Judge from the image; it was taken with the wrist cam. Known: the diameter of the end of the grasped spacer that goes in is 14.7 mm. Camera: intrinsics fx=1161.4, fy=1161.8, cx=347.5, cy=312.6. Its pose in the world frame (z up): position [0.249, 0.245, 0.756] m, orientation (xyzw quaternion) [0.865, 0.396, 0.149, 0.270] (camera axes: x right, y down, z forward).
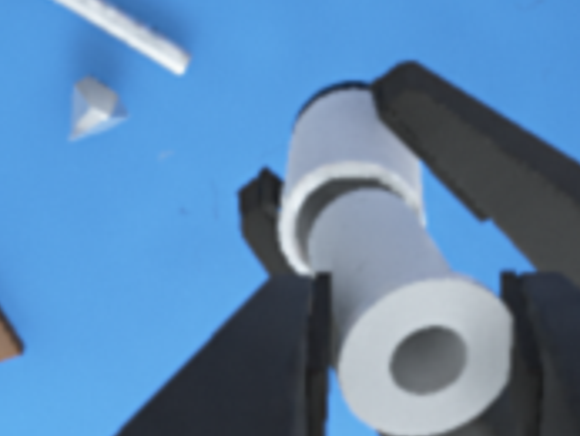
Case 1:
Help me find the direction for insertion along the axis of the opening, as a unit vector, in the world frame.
[0.10, -0.01, -0.99]
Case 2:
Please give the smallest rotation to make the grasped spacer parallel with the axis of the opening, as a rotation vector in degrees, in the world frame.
[11, -9, 1]
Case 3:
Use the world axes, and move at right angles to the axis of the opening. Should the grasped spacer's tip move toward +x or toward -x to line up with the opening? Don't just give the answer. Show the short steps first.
Move to the right ≈ -1.7 mm, along [0.65, 0.76, 0.06]
Move away from the viewer ≈ -0.3 mm, along [0.75, -0.65, 0.09]
x: -1.7 × 0.65 + -0.3 × 0.75 = -1.3 mm
Answer: -x
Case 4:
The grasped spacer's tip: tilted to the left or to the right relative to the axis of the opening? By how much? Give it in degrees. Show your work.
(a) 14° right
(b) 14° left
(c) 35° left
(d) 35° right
Tip at [364, 241]
20 mm back along its center line: [407, 320]
If it were straight, that would be at [364, 323]
The difference has a component of 42.8 px to the right
At about 8.86 px/mm, that's 42.8 / 8.86 = 4.8 mm
Its rear end leans asin(4.8 / 20) = 14° that way, so its tip points to the left
Answer: b
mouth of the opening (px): [351, 230]
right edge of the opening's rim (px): [409, 231]
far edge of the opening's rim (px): [351, 280]
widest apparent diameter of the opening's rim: 115 px
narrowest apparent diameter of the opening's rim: 102 px
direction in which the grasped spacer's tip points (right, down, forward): [-0.23, -0.50, 0.84]
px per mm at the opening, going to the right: 7.7
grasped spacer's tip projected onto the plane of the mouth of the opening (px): [364, 232]
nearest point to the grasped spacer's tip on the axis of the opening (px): [351, 239]
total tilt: 14°
